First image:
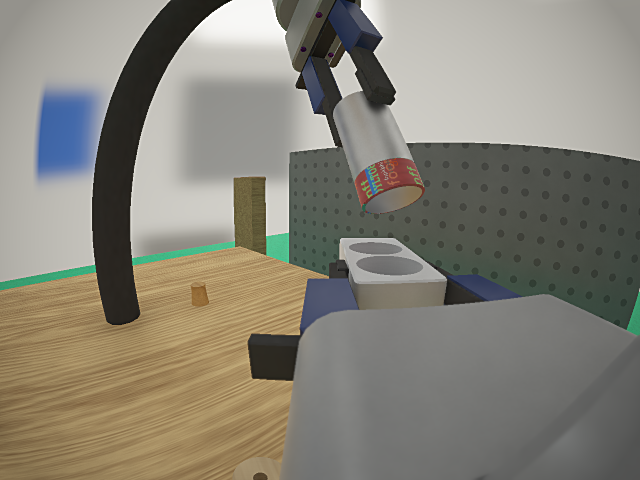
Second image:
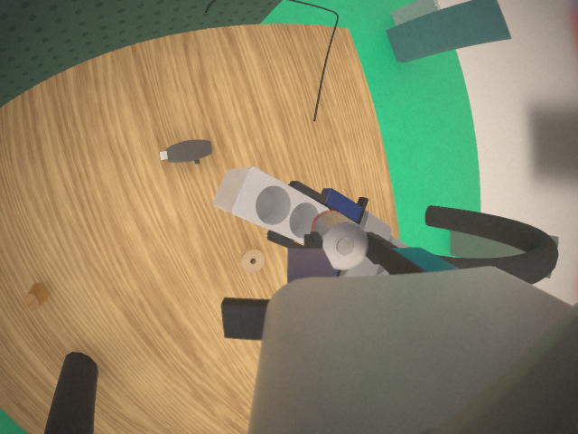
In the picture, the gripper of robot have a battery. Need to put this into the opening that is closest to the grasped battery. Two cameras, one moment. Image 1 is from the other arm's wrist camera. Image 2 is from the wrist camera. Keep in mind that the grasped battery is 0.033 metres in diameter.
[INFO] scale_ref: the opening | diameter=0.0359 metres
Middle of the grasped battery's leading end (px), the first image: (394, 200)
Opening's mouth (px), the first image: (389, 264)
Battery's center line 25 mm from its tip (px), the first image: (379, 158)
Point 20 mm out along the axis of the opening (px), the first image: (391, 226)
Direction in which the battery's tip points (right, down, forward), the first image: [0.21, 0.94, -0.28]
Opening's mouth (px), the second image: (304, 220)
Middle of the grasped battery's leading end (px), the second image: (329, 228)
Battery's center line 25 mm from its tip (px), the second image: (334, 234)
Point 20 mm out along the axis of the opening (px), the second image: (317, 224)
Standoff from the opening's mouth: 34 mm
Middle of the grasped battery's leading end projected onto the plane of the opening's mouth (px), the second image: (307, 222)
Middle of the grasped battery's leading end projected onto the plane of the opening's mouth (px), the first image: (390, 266)

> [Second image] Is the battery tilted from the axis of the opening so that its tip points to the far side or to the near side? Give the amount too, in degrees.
30° to the far side

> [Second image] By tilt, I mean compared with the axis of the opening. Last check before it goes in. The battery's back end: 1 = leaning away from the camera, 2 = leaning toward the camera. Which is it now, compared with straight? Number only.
2

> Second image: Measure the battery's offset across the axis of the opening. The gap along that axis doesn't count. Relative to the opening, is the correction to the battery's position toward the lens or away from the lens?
Toward the lens

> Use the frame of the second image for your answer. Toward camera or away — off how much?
4 mm away from the camera.

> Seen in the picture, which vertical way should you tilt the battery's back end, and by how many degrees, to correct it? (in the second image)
Up, 8°

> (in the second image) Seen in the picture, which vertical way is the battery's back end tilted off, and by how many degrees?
Down, 8°

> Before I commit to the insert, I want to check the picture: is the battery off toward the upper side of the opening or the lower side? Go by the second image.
It's off toward the lower side in the picture.

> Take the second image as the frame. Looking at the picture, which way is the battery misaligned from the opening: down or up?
Down
